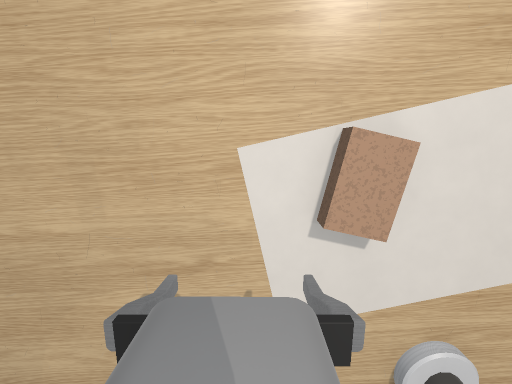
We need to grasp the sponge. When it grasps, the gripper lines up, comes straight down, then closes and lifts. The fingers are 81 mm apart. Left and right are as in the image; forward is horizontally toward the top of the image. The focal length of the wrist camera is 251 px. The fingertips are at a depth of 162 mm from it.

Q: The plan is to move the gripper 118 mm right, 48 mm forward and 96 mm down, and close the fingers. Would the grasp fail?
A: No.
